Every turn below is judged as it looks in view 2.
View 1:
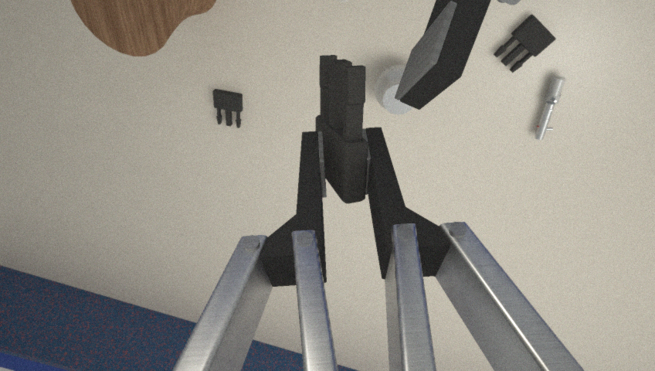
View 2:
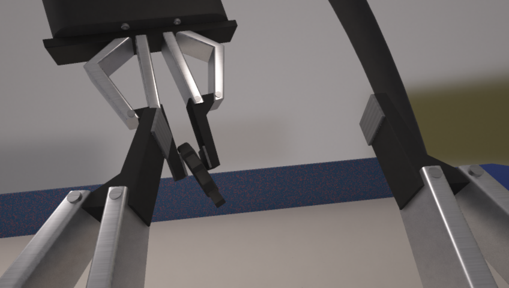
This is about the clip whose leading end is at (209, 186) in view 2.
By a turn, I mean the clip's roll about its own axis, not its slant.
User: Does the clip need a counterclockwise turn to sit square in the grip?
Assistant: no
